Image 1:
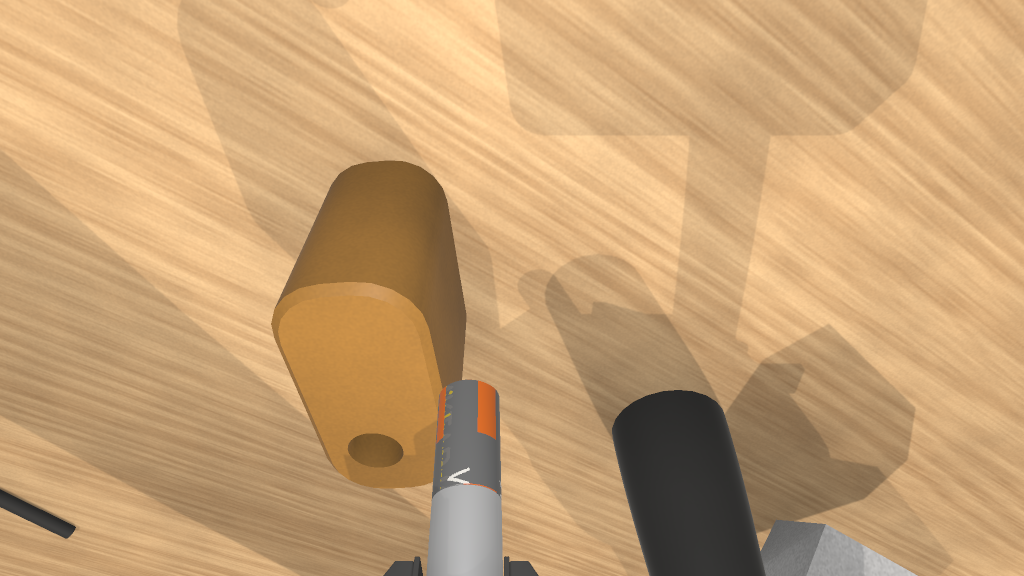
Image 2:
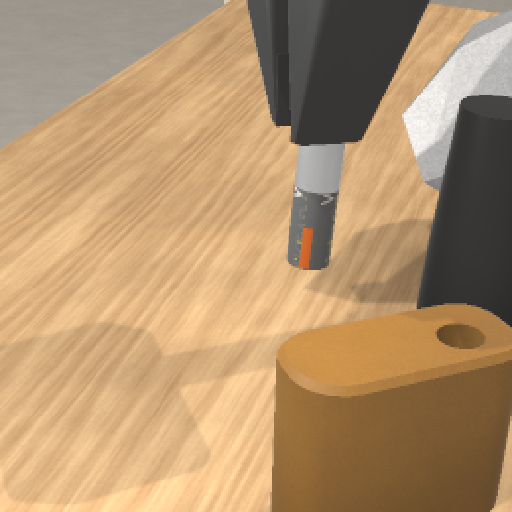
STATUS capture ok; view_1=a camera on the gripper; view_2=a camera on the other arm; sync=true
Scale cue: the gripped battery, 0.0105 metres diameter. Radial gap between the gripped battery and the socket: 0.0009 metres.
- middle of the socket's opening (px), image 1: (375, 450)
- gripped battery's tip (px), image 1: (469, 397)
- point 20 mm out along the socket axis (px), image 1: (359, 534)
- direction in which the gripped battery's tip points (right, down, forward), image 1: [-0.02, -0.68, 0.73]
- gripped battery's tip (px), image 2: (307, 262)
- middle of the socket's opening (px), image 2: (461, 335)
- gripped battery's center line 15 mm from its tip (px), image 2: (314, 204)
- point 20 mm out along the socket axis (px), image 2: (470, 262)
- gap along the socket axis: 13.1 mm
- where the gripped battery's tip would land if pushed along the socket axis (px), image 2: (305, 309)
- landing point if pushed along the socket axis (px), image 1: (472, 345)
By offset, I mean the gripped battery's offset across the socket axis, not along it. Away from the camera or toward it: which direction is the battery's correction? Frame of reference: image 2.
Toward the camera.
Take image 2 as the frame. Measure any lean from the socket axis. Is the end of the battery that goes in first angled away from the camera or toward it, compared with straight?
toward
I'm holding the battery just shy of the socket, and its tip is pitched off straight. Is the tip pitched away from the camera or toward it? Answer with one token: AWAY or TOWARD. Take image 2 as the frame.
TOWARD
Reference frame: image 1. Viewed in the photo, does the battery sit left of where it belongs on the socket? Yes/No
No
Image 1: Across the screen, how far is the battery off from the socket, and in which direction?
16.6 mm to the right
